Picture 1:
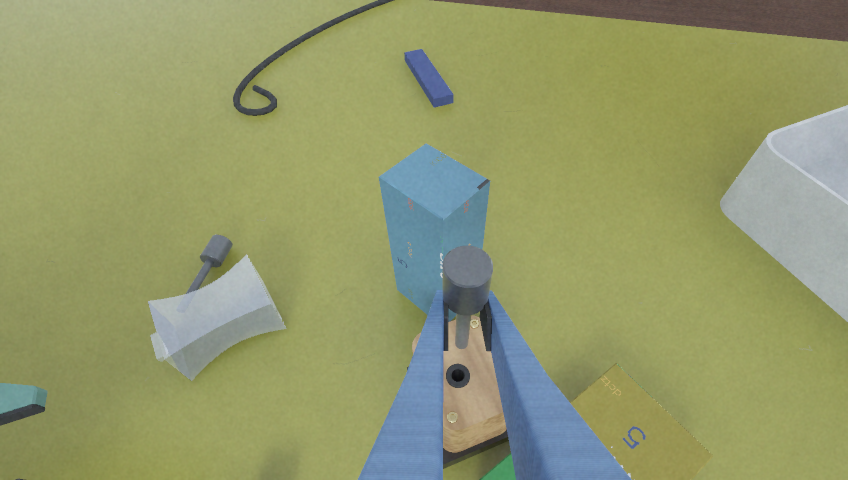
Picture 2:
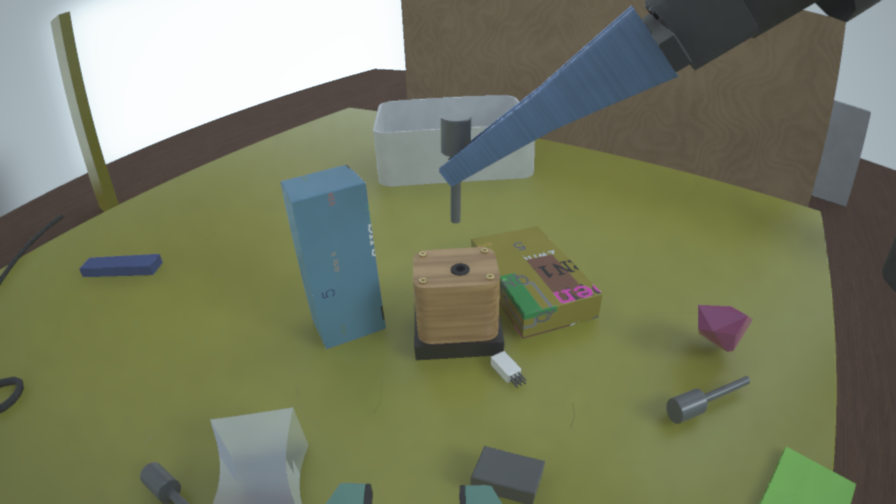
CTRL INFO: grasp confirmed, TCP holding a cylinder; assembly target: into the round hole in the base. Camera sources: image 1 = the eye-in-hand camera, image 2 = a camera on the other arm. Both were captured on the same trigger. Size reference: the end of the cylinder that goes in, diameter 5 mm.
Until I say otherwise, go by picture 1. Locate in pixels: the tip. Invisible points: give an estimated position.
(461, 343)

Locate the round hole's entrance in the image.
(457, 374)

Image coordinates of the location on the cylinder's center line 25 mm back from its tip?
(463, 313)

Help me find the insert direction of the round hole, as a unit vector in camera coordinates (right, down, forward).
[0.04, 0.62, 0.78]

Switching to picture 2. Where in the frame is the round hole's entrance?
(460, 268)

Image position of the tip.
(455, 221)

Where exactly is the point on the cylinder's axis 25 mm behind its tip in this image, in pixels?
(455, 175)

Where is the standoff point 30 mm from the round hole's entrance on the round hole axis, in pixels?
(458, 217)

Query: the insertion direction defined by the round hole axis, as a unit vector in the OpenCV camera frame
[0.04, 0.85, 0.53]

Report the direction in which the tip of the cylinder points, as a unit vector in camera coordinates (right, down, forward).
[0.01, 0.84, 0.54]

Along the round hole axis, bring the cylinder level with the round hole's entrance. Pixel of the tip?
(457, 266)

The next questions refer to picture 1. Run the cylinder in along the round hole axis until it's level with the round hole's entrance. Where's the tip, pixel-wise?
(459, 370)

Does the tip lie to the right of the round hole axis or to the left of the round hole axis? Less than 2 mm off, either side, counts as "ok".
ok

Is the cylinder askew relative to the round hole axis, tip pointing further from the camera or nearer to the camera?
further

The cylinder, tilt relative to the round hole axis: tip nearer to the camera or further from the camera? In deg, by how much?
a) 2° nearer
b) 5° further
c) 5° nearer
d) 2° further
d

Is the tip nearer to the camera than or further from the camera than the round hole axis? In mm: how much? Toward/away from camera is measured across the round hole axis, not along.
1.9 mm further

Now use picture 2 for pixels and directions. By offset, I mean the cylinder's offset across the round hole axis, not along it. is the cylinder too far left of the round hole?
yes

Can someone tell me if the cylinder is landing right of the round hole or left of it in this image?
It's landing left of it.
